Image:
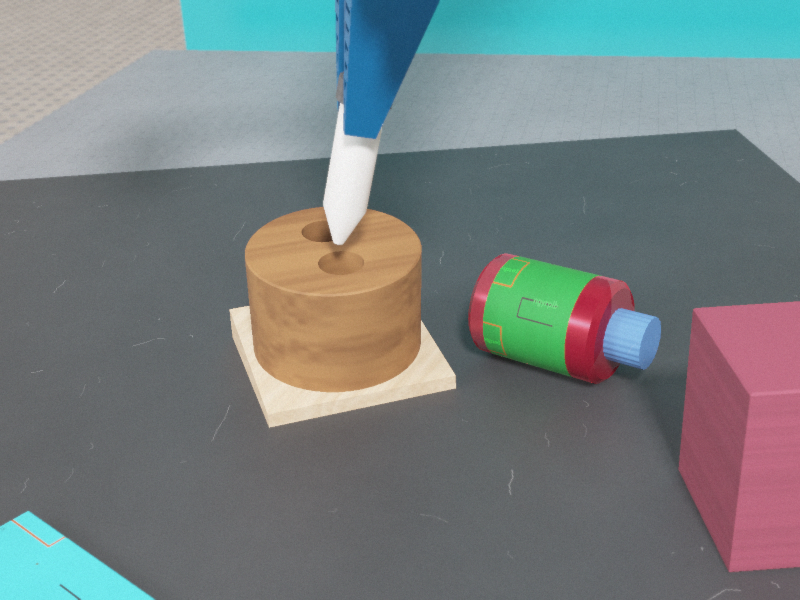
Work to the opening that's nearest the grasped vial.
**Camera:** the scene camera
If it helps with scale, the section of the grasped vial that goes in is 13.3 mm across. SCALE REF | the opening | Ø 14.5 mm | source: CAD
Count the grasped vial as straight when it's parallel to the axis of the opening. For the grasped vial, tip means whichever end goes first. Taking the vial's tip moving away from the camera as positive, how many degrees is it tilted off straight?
-4.2°

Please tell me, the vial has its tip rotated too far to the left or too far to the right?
Too far to the left.
